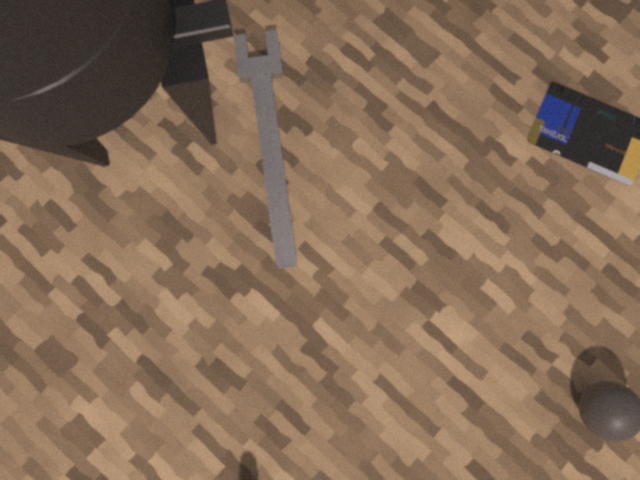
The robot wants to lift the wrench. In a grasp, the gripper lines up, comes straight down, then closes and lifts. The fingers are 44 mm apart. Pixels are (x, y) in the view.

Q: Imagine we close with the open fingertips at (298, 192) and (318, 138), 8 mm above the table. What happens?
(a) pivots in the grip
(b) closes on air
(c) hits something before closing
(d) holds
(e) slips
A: b
